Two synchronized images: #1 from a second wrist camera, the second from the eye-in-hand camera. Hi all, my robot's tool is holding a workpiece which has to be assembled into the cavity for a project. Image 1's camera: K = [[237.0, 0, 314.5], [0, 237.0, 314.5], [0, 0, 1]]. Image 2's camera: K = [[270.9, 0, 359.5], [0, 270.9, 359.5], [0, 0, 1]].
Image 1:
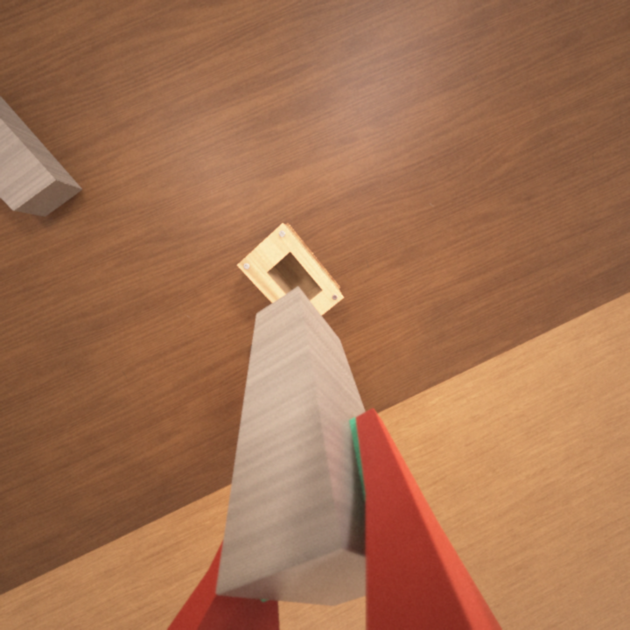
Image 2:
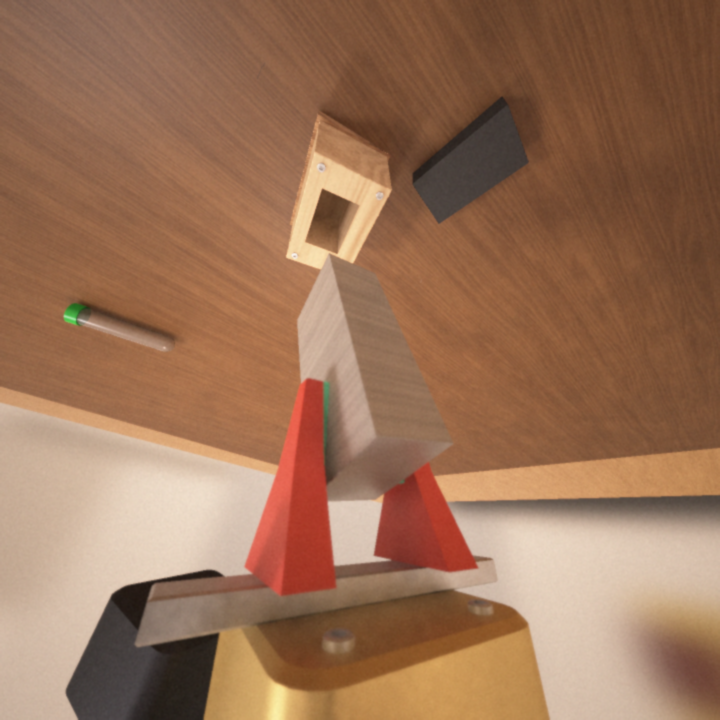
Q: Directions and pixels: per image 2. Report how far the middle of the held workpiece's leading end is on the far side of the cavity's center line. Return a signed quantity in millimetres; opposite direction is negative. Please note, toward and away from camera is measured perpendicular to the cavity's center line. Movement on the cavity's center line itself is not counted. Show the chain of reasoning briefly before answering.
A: Tip at (334, 297), cavity at (330, 224)
Gap along the axis ≈ 76.6 mm
Pushed straight in, it lands at (338, 209)
Its miss has a component of 16.1 px nearer to the camera
Scale that way ≈ 1.47 px/mm
Offset = 16.1 / 1.47 = 11.0 mm
So: -11.0
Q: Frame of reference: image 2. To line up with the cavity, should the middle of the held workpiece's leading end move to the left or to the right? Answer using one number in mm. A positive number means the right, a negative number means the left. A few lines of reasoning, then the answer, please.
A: Tip at (334, 297), cavity at (330, 224)
Gap along the axis ≈ 76.6 mm
Pushed straight in, it lands at (338, 209)
Its miss has a component of 7.0 px to the right
Scale that way ≈ 1.54 px/mm
Offset = 7.0 / 1.54 = 4.5 mm
So: -4.5
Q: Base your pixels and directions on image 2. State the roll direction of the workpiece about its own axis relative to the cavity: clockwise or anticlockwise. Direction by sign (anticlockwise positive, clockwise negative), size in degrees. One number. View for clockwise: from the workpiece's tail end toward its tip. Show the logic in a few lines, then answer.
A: Across its tip, its midline runs from (311, 289) to (355, 305)
Matched to the cavity, that would run from (310, 291) to (356, 303)
So it's rolled about 6° clockwise
So: -6
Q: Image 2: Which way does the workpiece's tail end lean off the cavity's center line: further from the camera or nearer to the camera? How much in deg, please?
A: 13 degrees nearer
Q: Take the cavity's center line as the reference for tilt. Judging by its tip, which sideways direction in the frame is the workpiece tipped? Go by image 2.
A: Left
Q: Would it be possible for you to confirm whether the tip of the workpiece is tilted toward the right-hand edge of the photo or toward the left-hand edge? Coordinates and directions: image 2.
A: It is tilted toward the left-hand edge.
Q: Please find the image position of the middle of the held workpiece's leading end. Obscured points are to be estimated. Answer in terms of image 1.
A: (300, 327)
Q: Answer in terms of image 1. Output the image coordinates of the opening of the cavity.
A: (295, 281)
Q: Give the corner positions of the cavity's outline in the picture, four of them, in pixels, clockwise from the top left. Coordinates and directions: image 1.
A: (266, 272), (290, 251), (323, 290), (299, 309)
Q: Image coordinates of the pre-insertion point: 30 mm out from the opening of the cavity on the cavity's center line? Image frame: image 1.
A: (292, 289)
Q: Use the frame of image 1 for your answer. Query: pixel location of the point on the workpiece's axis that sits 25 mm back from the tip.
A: (305, 361)
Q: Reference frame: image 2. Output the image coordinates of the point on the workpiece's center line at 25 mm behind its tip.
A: (342, 329)
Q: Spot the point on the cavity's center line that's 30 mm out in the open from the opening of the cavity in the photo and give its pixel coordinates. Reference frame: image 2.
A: (328, 253)
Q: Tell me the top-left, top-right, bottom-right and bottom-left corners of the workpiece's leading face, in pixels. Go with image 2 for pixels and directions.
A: (328, 252), (375, 273), (339, 332), (297, 320)
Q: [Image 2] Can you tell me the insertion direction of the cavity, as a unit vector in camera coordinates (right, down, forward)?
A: [-0.02, -0.85, 0.52]
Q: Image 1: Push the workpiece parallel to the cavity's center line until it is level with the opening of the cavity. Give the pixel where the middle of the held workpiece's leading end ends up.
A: (303, 293)
